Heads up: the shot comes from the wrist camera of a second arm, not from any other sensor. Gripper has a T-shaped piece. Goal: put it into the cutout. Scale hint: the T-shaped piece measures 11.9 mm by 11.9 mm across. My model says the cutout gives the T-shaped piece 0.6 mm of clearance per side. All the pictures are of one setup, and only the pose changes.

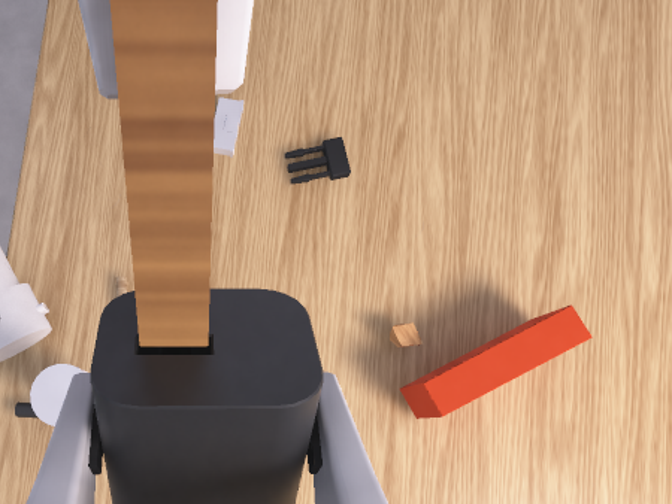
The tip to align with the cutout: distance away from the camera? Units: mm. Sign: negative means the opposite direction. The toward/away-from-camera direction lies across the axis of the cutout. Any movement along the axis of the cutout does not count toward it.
-0.3
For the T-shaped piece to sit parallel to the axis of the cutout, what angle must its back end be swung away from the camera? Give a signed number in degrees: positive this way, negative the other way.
0
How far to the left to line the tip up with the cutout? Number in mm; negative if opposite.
0.0
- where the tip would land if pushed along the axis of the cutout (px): (174, 327)

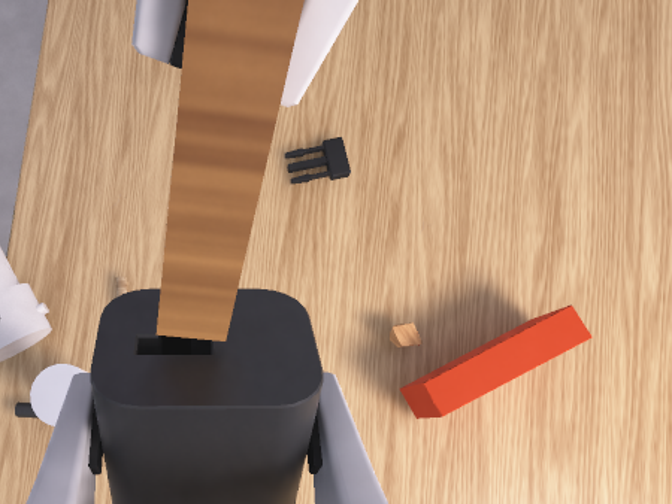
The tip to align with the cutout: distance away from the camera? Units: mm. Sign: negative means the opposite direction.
0.2
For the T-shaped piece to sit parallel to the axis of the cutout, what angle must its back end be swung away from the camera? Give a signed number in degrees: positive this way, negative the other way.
5
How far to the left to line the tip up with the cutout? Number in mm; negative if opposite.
3.1
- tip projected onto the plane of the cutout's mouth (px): (191, 329)
